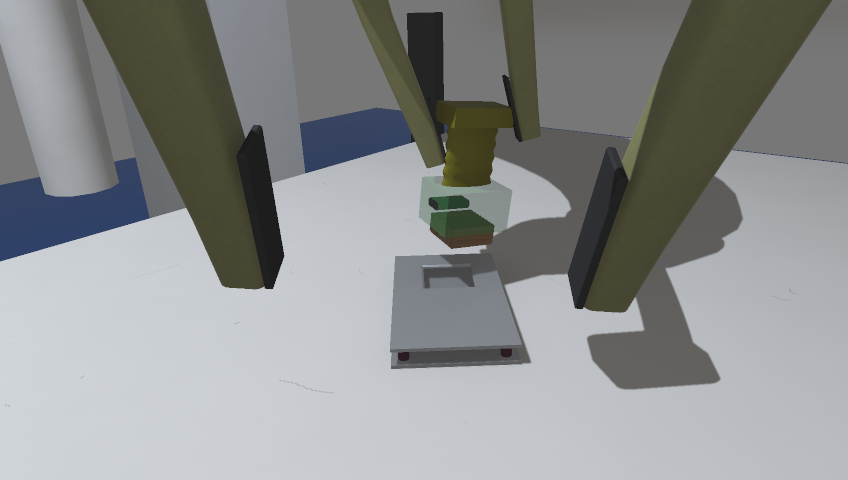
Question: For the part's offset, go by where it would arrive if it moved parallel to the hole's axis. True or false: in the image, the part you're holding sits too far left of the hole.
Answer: False

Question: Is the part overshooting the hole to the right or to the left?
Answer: right

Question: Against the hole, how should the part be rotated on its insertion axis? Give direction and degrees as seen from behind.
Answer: Clockwise 24°

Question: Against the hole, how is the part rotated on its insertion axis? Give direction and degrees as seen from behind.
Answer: Anticlockwise 24°

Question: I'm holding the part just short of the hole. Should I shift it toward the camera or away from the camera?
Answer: I should shift it toward the camera.

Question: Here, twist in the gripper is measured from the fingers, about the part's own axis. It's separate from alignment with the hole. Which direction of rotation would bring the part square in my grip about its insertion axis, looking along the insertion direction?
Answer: Clockwise

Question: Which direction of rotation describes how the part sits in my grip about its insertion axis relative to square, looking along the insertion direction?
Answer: Counterclockwise

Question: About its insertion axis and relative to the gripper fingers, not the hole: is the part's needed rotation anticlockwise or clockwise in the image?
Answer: clockwise

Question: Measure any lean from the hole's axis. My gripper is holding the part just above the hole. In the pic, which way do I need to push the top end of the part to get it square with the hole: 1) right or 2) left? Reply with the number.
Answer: 2
